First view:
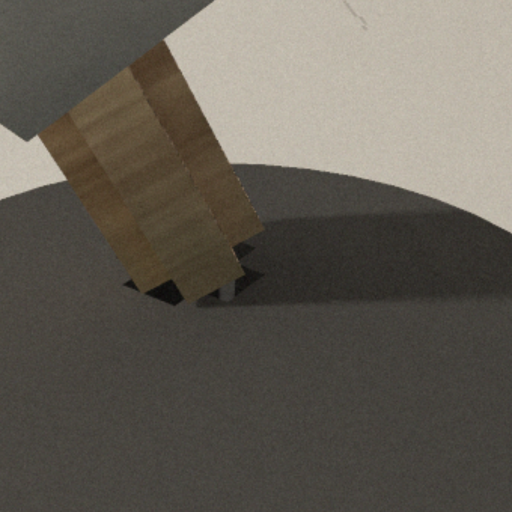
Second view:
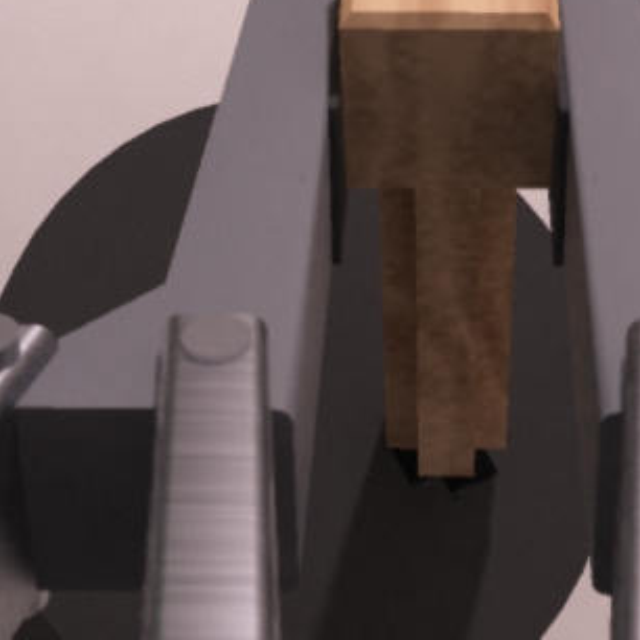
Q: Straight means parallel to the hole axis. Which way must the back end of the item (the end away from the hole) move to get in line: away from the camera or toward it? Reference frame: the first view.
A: Away from the camera
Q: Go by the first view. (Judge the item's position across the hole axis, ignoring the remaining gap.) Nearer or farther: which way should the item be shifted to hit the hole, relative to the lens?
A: Farther
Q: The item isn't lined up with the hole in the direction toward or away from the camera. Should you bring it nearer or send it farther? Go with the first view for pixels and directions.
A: Farther
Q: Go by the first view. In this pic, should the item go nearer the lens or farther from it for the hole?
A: Farther
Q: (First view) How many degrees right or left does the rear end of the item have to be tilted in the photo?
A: 18.2° right.
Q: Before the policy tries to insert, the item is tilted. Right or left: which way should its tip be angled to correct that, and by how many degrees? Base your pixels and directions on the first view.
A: Left, 18.2 degrees
